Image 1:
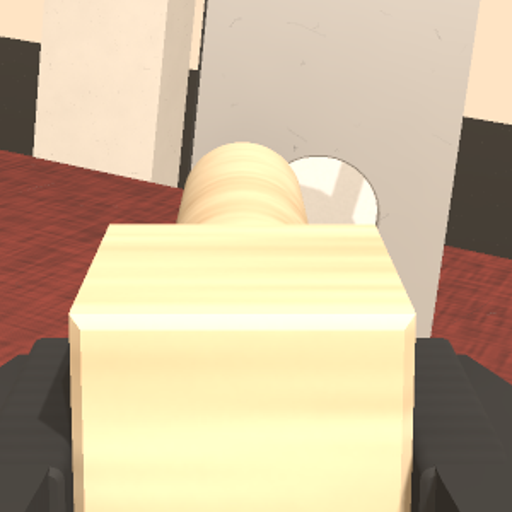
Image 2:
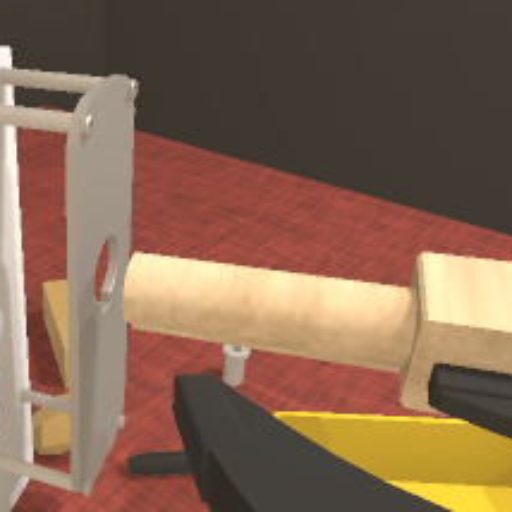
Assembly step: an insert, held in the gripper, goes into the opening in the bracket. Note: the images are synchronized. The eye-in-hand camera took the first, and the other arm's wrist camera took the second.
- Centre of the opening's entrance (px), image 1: [317, 215]
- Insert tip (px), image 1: [242, 200]
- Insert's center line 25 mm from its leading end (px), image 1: [242, 239]
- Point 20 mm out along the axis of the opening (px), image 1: [320, 249]
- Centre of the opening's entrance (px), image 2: [106, 270]
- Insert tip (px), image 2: [132, 287]
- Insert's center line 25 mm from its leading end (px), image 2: [223, 300]
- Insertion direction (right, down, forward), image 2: [-0.93, -0.18, 0.32]
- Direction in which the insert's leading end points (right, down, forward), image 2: [-0.94, -0.13, 0.31]
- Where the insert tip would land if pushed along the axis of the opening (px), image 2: [91, 278]
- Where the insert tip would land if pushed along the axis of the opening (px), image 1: [245, 182]

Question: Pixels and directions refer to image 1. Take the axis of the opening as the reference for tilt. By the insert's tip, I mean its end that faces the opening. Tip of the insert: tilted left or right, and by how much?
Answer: Left by 2°

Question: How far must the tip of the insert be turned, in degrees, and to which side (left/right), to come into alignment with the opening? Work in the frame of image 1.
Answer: 2 degrees, right

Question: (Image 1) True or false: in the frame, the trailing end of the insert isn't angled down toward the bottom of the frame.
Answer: True

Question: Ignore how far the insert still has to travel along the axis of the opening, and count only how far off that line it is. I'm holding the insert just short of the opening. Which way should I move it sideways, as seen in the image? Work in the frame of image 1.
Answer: Right.

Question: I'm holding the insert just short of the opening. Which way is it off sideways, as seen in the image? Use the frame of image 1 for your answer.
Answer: Left.

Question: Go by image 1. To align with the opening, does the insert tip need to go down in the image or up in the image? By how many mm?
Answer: 5.7 mm down

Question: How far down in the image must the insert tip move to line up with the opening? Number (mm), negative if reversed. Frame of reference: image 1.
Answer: +5.7

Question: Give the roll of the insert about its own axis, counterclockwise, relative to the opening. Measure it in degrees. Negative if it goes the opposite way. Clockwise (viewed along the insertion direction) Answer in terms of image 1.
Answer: +6
